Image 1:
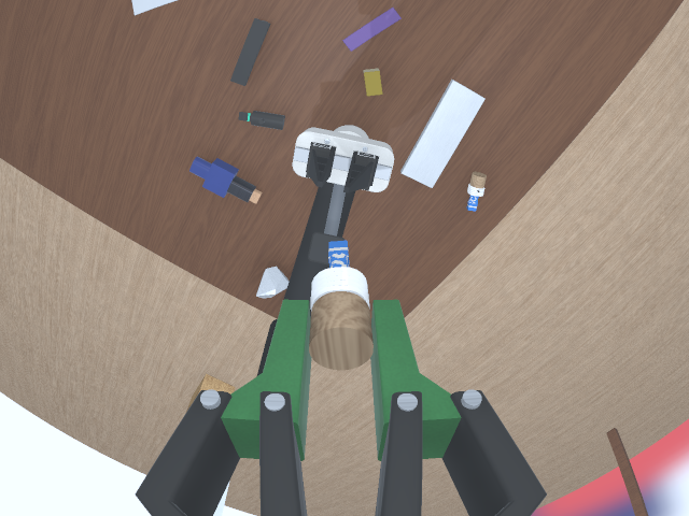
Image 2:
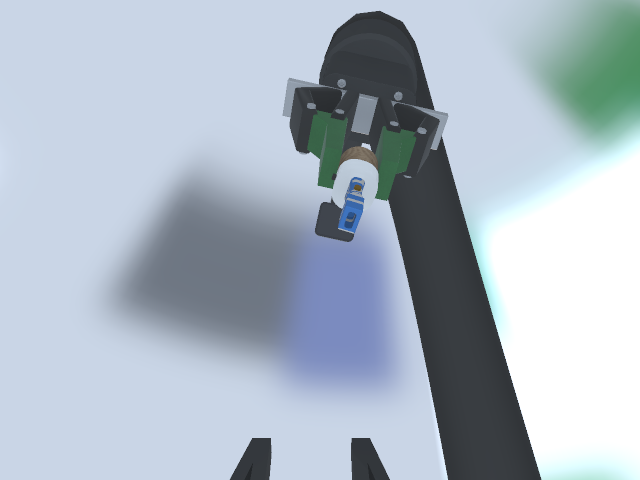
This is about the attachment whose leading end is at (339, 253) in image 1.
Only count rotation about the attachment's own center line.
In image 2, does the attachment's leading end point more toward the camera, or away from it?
toward
